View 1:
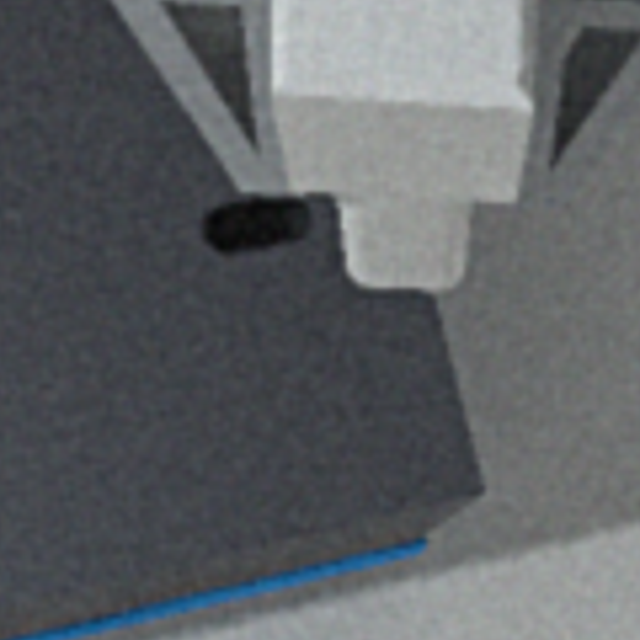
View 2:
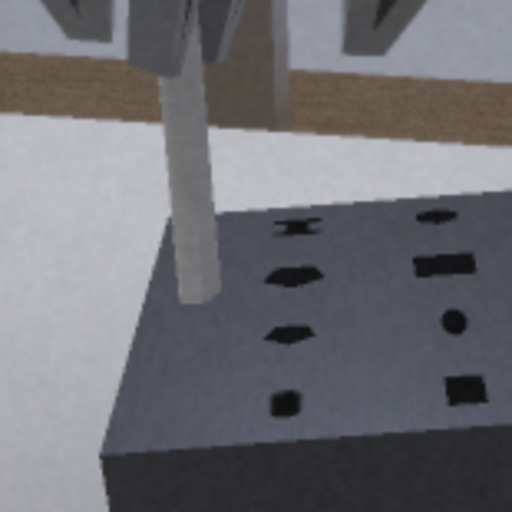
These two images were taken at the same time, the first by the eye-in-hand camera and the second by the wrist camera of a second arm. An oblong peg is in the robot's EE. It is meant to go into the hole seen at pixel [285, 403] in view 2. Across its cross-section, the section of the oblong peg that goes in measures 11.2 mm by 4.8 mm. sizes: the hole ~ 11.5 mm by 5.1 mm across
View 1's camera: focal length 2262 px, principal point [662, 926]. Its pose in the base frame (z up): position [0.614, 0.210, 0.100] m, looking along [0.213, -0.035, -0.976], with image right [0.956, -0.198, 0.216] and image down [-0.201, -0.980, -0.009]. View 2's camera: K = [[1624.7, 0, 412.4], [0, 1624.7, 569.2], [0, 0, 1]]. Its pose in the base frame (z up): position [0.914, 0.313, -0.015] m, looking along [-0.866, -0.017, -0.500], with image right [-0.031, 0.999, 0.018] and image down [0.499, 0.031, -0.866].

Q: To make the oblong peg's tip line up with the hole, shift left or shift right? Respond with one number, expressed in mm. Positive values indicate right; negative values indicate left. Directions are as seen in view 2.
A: 12.6
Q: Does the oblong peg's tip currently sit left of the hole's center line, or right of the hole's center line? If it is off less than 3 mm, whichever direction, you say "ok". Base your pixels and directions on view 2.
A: left
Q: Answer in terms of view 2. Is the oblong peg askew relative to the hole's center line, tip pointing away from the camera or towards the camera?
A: towards
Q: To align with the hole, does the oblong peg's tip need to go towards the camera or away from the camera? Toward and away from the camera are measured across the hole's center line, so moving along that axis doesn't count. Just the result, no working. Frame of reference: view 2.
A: away
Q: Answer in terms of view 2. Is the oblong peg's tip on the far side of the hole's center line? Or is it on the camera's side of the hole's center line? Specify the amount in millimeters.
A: camera's side, 8.2 mm
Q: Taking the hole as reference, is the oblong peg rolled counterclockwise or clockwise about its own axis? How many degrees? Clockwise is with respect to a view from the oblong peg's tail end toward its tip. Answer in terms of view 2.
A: clockwise, 16 degrees
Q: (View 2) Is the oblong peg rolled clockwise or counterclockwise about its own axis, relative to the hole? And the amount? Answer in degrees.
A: clockwise, 16 degrees
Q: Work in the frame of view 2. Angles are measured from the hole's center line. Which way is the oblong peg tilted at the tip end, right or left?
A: Left
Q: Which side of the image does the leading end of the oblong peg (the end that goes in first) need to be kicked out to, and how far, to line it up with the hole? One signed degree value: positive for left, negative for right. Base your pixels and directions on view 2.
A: -3°
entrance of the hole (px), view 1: [259, 221]
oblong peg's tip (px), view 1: [405, 262]
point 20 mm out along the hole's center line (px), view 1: [272, 173]
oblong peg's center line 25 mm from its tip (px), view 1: [405, 198]
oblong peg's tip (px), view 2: [200, 296]
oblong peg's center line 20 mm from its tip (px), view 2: [190, 178]
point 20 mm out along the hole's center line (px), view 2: [273, 301]
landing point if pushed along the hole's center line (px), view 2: [219, 430]
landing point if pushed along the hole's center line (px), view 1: [375, 313]
